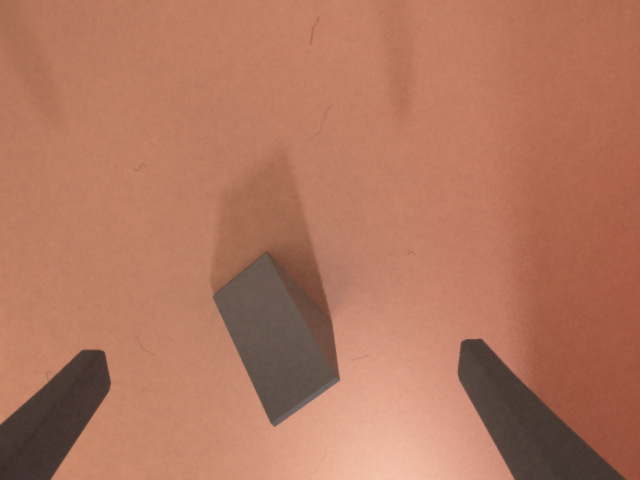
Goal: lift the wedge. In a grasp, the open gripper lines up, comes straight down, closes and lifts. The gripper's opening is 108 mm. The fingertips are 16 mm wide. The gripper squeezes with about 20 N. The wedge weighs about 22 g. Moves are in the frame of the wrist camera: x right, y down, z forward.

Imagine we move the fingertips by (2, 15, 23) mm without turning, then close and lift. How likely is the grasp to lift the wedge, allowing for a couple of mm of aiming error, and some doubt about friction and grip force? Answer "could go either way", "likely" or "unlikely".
unlikely

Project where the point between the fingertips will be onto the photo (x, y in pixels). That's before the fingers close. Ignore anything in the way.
(297, 384)

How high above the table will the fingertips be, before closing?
25 mm
